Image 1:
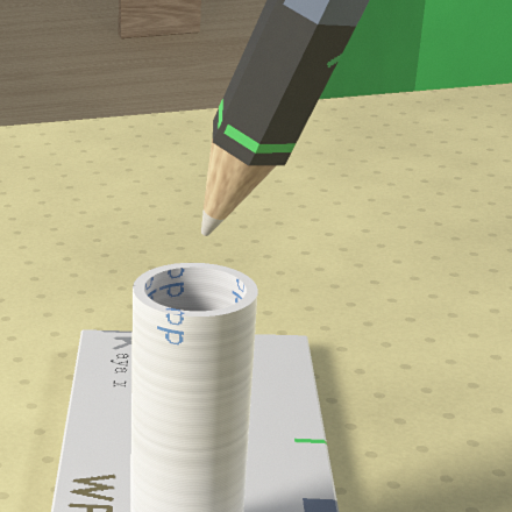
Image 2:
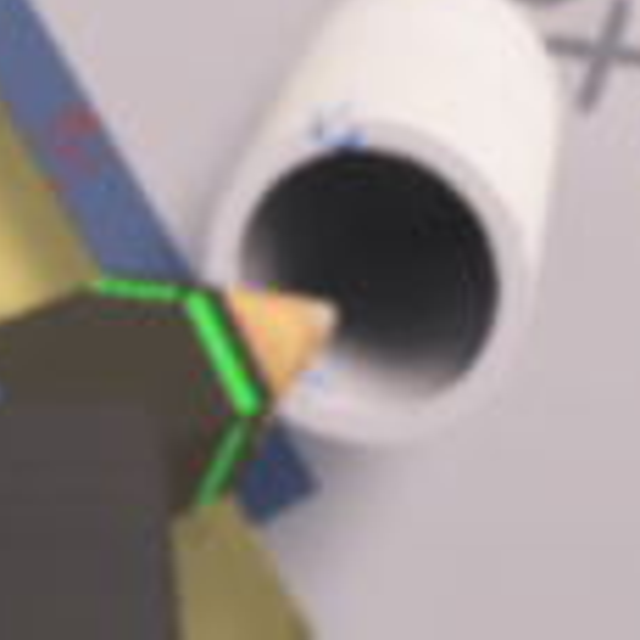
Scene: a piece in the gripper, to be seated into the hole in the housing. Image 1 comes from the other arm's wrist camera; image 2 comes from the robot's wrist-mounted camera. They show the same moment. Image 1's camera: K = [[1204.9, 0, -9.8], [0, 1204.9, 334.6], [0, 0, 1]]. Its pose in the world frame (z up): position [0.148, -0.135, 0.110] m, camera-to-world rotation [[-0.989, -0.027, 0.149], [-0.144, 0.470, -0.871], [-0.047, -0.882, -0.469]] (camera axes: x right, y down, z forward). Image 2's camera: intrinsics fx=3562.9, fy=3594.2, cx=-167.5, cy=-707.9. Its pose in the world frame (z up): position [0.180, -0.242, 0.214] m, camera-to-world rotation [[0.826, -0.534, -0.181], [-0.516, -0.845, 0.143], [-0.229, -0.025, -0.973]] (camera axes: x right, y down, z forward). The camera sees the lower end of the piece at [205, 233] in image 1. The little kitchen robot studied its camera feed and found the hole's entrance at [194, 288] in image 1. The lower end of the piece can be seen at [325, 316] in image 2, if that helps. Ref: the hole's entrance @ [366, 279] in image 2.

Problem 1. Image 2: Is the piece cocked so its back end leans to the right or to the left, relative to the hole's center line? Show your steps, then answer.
Leading end at [325, 316]
10 mm back along its center line: [213, 365]
If it were straight, that would be at [302, 377]
The difference has a component of 91.8 px to the left
At about 23.78 px/mm, that's 91.8 / 23.78 = 3.9 mm
Its back end leans asin(3.9 / 10) = 23° that way, so its leading end points to the right
=> Left
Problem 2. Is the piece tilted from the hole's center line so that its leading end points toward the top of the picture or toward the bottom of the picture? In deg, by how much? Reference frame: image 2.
0 degrees
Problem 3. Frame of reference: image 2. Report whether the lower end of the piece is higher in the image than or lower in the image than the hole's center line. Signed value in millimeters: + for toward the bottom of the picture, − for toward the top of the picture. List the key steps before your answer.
Leading end at [325, 316], hole at [366, 279]
Gap along the axis ≈ 7.6 mm
Pushed straight in, it lands at [340, 274]
Its miss has a component of 3.3 px toward the top of the picture
Scale that way ≈ 21.74 px/mm
Offset = 3.3 / 21.74 = 0.2 mm
=> -0.2
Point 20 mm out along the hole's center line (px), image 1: [200, 130]
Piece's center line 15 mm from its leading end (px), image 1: [254, 129]
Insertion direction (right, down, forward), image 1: [0.05, 0.88, 0.47]
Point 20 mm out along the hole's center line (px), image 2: [326, 398]
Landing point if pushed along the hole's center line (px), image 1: [202, 291]
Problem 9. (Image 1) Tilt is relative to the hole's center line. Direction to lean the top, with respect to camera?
Away from the camera.
